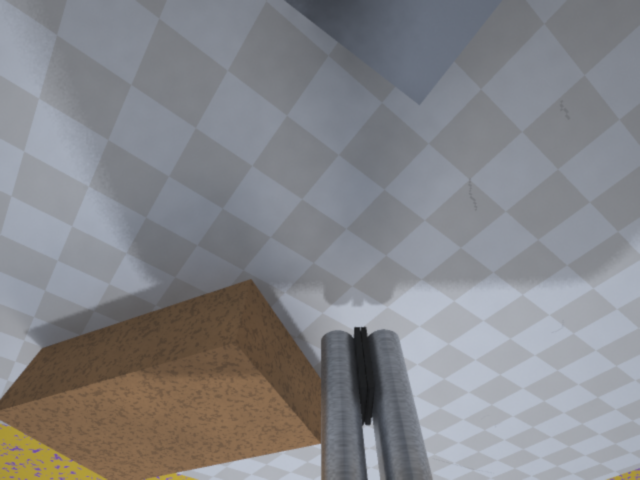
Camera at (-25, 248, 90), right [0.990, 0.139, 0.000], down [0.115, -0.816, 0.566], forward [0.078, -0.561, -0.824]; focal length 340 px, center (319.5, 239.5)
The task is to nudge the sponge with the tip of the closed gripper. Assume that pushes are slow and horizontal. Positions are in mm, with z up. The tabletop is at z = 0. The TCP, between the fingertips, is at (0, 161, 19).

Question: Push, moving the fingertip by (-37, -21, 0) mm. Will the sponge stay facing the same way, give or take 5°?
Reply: Yes
